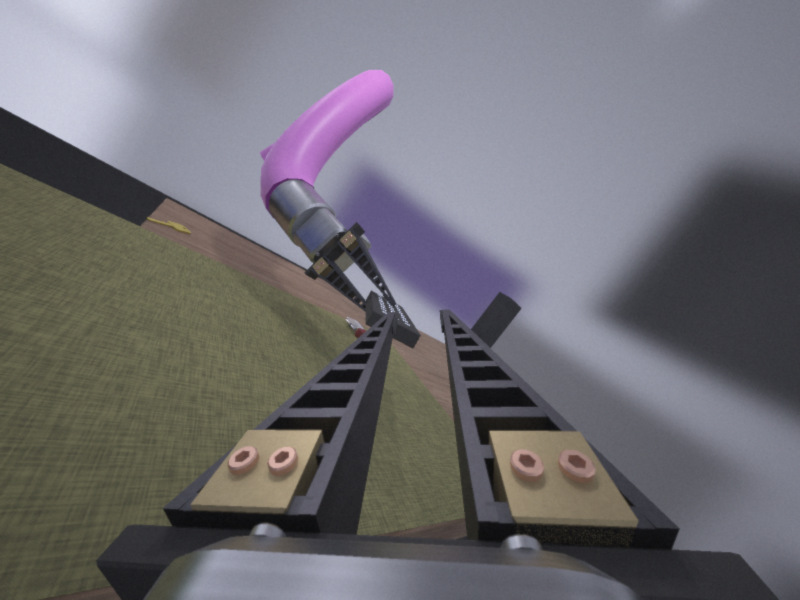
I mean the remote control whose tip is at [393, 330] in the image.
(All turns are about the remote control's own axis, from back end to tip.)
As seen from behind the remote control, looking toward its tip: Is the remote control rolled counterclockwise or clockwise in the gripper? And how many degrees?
Clockwise, 17.7 degrees
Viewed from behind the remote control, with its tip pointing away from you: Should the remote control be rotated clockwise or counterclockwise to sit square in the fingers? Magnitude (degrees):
Counterclockwise, 17.7 degrees
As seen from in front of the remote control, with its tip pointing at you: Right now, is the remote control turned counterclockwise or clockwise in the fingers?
Counterclockwise
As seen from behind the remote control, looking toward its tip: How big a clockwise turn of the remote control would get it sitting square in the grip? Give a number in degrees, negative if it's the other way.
-17.7
